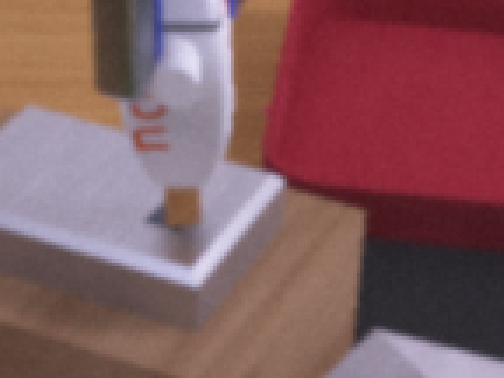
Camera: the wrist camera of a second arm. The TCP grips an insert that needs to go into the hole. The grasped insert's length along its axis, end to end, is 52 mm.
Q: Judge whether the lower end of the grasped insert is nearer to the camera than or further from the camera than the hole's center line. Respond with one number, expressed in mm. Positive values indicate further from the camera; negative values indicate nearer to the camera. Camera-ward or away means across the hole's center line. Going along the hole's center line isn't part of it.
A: -2
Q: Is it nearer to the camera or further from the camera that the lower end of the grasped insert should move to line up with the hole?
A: further
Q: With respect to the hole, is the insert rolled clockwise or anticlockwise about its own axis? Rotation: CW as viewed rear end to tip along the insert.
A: anticlockwise
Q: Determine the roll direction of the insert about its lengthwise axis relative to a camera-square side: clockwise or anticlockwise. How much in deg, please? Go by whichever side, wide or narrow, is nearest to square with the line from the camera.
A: Hard to tell from this view: probably between 13° clockwise and 16° anticlockwise. I'd look again from closer, or from another side.
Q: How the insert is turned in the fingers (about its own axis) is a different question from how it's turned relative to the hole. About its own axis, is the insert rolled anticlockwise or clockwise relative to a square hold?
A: anticlockwise
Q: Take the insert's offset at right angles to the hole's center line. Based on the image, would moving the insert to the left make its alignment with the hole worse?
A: No
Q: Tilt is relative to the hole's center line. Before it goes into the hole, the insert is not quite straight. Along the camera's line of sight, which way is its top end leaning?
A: Toward the camera
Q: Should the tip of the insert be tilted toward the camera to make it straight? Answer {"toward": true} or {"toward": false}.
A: {"toward": true}
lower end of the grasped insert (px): (183, 208)
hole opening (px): (173, 212)
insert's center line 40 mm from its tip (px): (173, 15)
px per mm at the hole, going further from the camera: 3.2
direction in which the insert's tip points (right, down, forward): [-0.05, 0.67, 0.74]
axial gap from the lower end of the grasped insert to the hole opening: 2 mm
